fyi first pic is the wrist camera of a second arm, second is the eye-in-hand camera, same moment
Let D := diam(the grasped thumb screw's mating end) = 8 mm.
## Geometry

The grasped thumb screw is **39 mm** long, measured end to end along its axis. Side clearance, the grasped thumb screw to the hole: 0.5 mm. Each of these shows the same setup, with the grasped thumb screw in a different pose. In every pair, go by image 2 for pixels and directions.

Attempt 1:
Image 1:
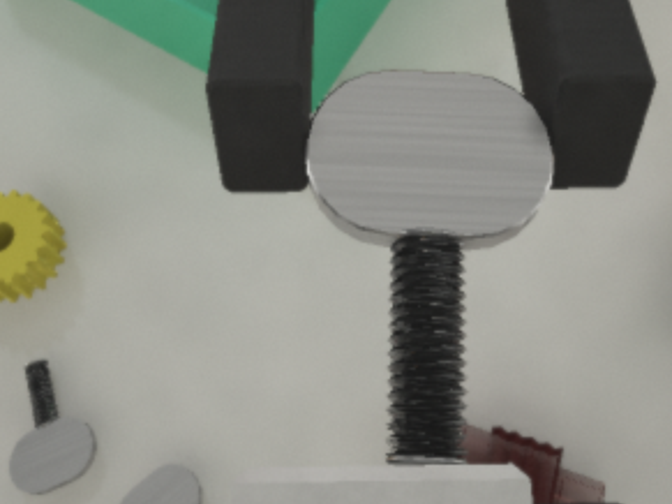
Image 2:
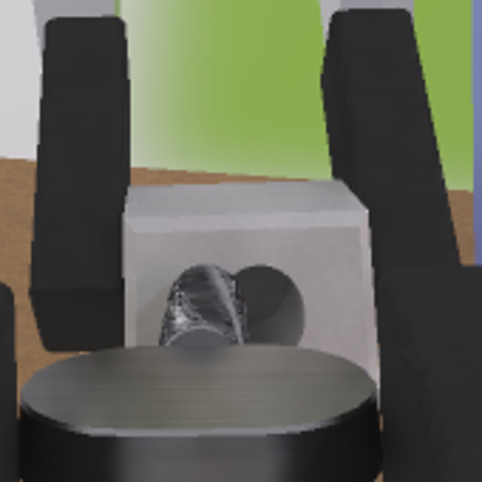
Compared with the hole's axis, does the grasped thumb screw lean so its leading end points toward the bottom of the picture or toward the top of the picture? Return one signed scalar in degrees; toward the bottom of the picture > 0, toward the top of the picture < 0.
0
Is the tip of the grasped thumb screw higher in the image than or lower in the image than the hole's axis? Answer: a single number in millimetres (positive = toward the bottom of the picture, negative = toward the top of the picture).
-1
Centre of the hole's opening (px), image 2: [260, 315]

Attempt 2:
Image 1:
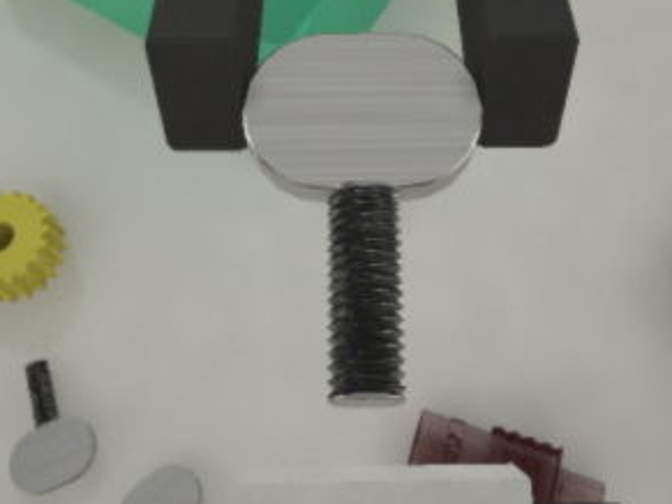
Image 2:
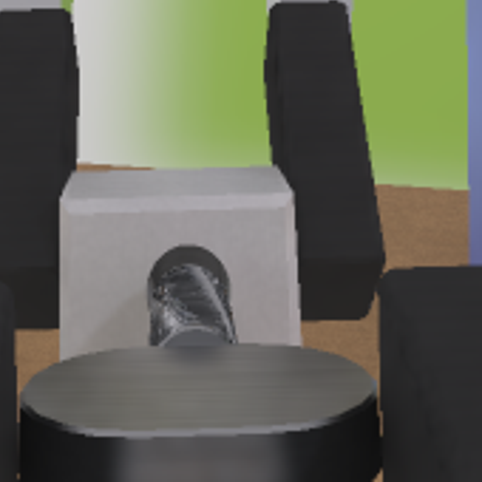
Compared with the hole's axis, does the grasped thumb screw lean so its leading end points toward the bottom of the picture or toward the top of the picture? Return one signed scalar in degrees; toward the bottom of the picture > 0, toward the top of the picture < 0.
0
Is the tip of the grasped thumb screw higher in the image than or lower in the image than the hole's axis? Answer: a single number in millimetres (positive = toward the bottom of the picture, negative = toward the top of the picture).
0
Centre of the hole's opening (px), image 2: [188, 292]

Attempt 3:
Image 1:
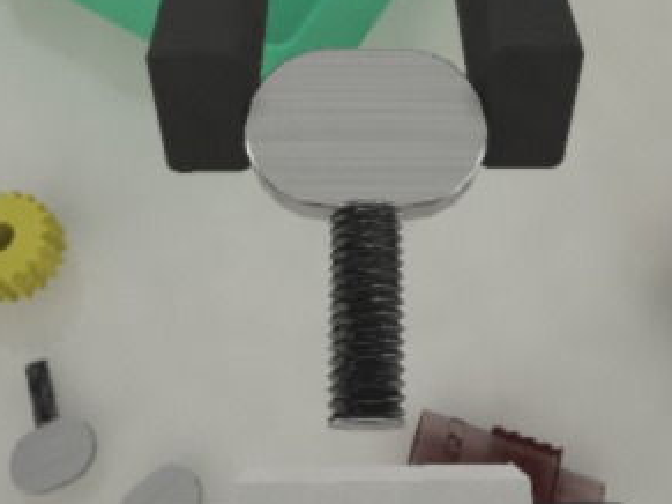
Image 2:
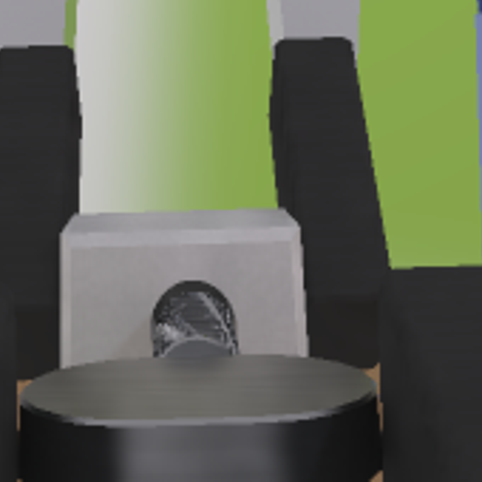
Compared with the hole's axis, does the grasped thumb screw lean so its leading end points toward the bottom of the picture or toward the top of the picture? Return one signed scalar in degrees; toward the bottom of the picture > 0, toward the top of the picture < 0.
0
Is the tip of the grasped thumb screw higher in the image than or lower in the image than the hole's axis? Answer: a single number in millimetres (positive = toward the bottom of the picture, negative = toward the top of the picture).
0
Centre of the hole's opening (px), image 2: [193, 329]

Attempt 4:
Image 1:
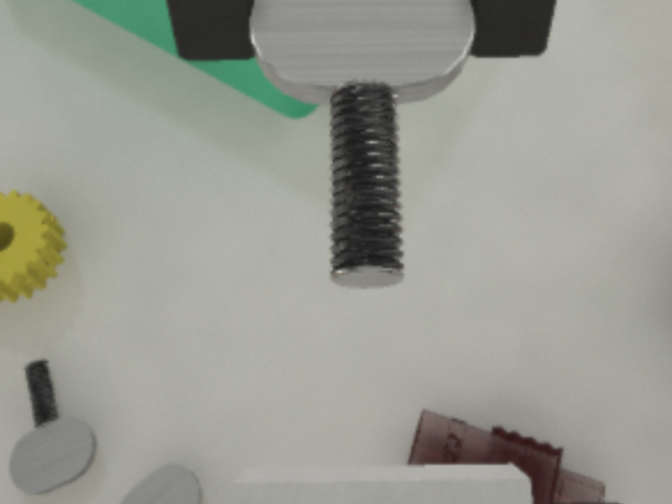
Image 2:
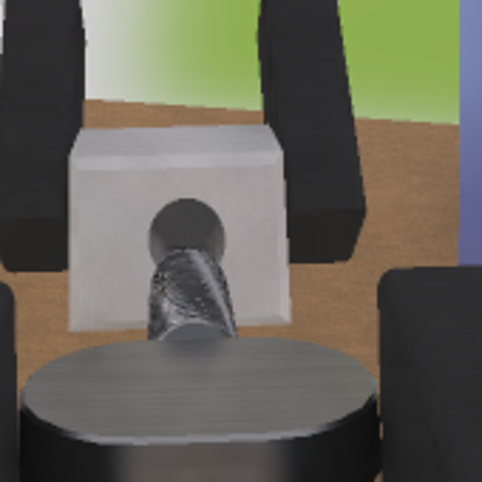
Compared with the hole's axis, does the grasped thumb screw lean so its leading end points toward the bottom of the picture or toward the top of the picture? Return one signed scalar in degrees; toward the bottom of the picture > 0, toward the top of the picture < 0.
0
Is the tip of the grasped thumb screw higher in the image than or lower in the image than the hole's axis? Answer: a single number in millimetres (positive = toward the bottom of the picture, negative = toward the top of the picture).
0
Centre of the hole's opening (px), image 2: [187, 240]

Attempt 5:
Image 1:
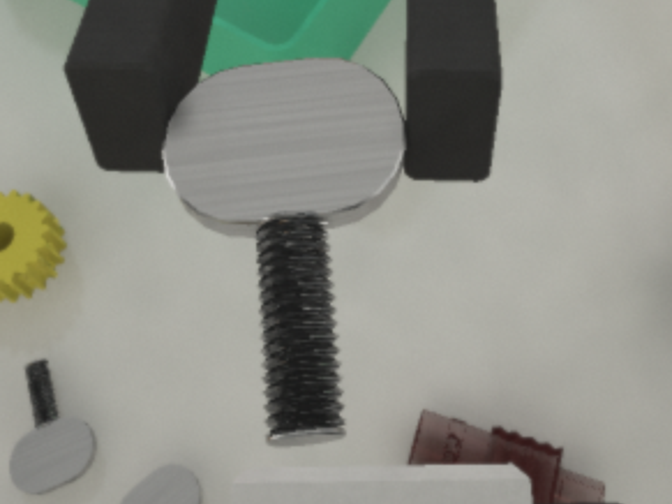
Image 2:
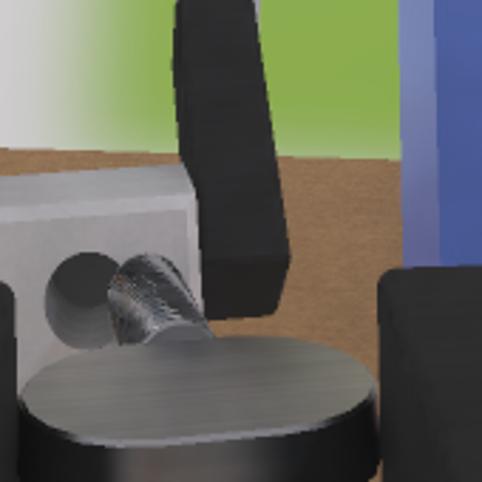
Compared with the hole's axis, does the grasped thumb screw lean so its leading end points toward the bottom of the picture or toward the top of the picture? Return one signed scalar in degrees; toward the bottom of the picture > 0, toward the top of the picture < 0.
-1
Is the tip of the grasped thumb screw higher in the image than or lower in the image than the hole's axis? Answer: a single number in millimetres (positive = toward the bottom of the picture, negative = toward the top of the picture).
-1
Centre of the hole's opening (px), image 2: [88, 300]
